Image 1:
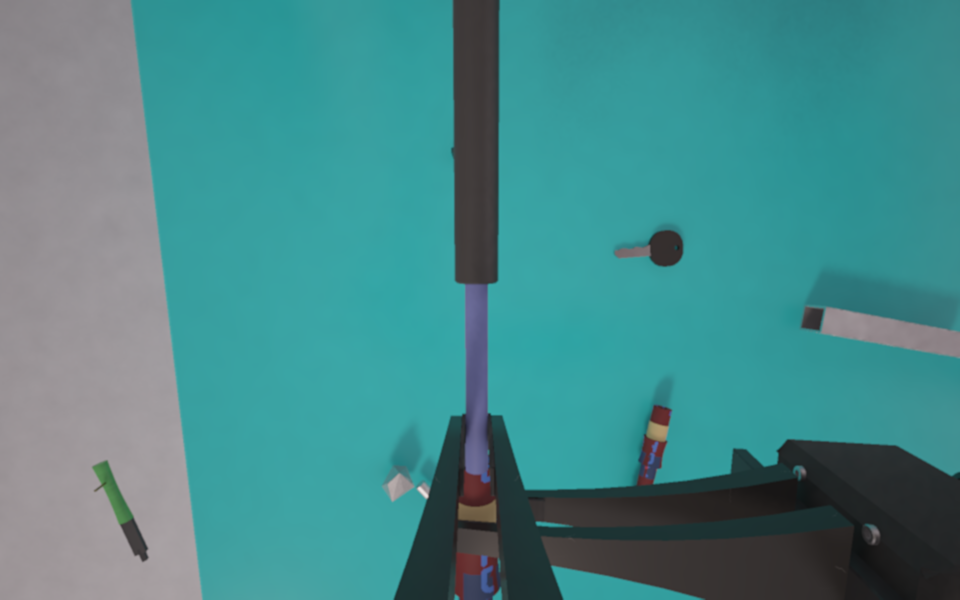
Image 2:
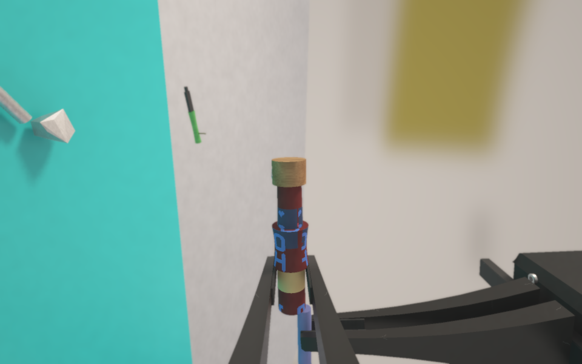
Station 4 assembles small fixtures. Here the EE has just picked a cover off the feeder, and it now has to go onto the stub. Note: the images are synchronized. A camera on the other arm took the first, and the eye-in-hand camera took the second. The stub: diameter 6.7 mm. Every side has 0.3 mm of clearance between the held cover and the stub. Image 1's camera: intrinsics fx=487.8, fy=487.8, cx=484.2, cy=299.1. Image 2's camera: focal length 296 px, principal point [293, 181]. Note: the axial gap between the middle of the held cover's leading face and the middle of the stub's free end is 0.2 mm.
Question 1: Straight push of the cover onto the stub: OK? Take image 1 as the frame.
Not yet. Move the cover 6 mm toward the viewer. Then slide it straight on.
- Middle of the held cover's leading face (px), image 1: [475, 460]
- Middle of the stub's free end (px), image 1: [476, 469]
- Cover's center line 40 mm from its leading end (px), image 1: [475, 577]
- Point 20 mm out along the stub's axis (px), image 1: [476, 530]
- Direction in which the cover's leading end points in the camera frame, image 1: [0.00, -0.99, -0.13]
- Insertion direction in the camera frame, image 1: [0.00, -0.99, -0.13]
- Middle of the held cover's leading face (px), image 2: [292, 307]
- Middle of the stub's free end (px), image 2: [304, 308]
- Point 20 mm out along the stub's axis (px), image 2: [303, 270]
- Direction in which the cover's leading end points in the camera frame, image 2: [0.02, 0.98, 0.21]
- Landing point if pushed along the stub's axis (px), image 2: [292, 307]
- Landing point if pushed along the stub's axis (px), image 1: [475, 460]
